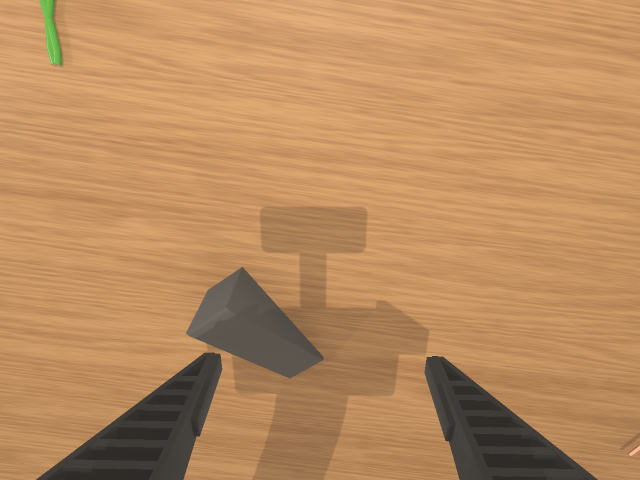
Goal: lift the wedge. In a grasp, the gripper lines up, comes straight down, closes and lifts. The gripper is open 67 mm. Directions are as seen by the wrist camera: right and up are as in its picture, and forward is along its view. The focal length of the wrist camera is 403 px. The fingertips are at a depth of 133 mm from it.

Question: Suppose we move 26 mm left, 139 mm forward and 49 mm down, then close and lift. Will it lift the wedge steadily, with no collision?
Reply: No

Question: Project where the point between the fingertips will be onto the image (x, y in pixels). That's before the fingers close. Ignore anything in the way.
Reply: (283, 371)

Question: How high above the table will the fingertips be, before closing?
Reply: 5 mm

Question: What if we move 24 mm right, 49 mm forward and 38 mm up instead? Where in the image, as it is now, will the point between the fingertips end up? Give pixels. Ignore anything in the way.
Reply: (374, 244)

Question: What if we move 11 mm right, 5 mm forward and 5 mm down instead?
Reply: (356, 373)

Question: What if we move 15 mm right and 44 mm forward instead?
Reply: (357, 332)
